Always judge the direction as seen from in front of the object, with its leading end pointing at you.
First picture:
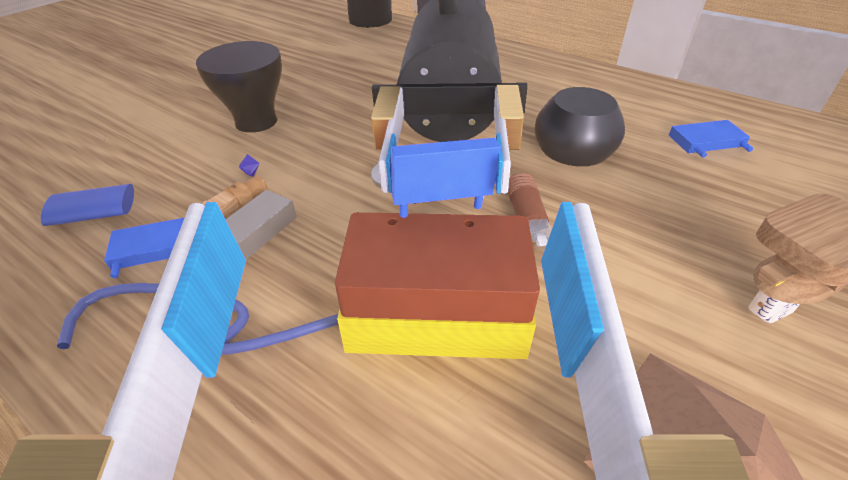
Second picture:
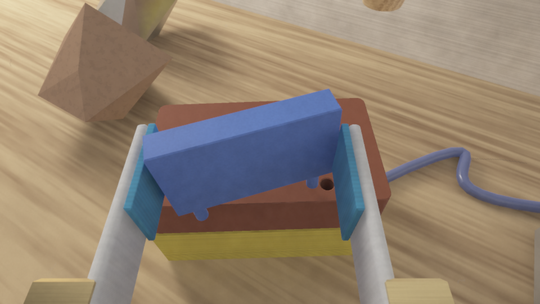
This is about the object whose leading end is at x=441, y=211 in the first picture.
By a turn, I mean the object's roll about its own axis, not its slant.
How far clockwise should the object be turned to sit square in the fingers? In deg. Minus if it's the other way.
-16
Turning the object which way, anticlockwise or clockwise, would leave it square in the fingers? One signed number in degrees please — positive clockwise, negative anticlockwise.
-16
